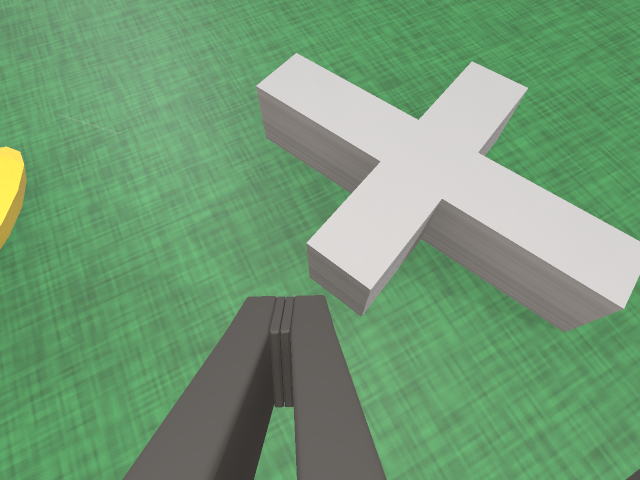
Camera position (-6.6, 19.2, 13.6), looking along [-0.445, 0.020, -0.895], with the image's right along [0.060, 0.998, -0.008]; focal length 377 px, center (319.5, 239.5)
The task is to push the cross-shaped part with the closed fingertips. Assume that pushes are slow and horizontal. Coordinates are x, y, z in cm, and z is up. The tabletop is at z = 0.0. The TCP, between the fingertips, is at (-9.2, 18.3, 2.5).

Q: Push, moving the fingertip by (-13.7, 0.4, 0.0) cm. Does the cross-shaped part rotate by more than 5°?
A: Yes.
